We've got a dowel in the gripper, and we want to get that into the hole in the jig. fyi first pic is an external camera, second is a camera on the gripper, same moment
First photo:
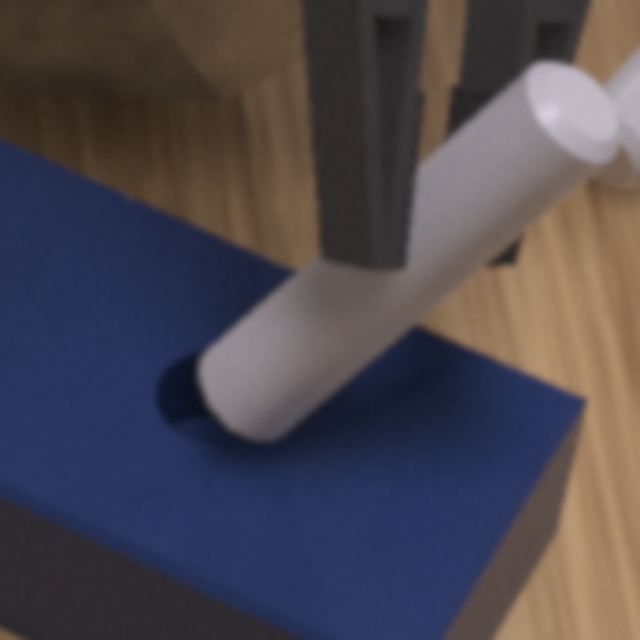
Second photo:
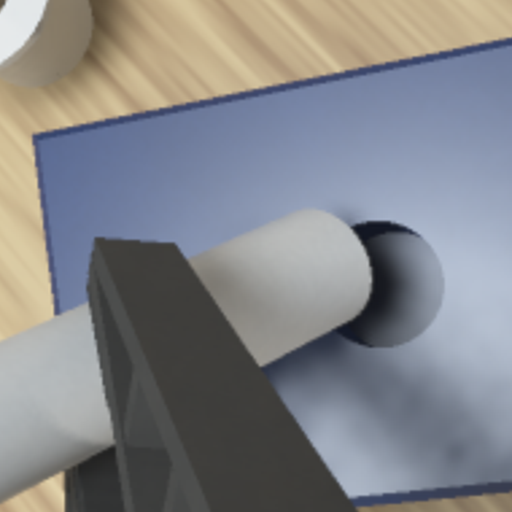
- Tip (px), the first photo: [236, 400]
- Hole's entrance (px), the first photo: [213, 397]
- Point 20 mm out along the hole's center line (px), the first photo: [226, 270]
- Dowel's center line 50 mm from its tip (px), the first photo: [568, 116]
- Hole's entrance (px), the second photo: [378, 283]
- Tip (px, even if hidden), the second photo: [328, 262]
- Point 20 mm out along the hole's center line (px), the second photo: [337, 266]
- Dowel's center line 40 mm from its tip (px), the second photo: [25, 408]
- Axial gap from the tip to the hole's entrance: 4.3 mm
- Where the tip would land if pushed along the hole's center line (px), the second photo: [337, 265]
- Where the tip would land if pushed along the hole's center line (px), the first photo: [233, 426]
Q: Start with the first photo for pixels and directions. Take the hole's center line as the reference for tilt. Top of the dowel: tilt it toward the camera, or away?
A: Toward
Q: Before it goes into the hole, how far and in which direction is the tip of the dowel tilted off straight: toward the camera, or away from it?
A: 5° toward the camera
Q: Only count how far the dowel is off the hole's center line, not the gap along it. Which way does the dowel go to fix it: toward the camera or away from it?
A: Away from the camera, 3.4 mm.
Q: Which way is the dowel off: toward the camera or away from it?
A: Toward the camera, 3.4 mm.
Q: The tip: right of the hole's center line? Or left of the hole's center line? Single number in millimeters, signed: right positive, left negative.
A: 2.3
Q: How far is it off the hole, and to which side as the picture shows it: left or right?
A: 2.3 mm to the right
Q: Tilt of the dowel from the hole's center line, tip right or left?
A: Left
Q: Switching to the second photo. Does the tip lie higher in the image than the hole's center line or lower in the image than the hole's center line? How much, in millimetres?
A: Higher, 1.8 mm
